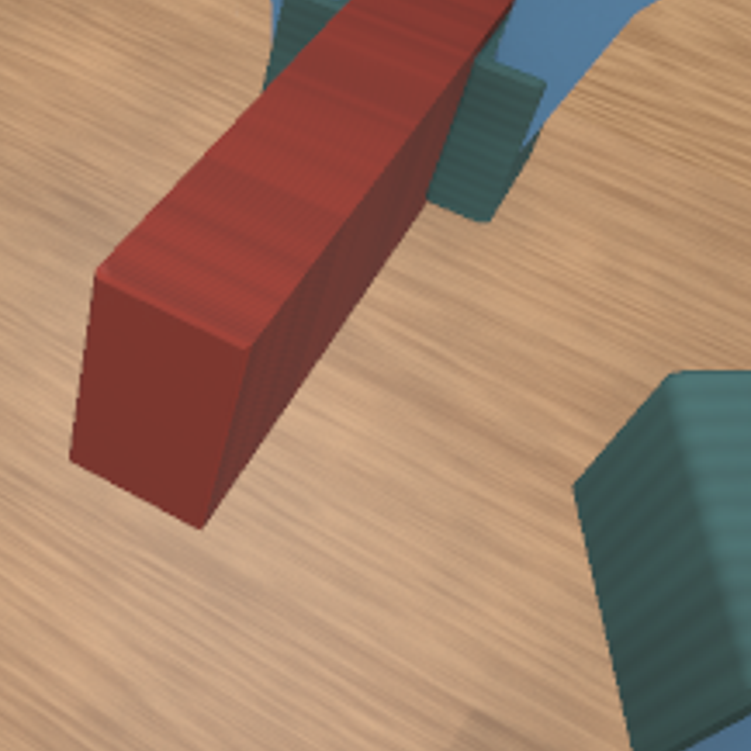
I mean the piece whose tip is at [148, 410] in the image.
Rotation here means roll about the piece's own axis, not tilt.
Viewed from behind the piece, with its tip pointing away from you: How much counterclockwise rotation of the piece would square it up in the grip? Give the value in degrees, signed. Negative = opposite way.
0
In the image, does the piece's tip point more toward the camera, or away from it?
toward
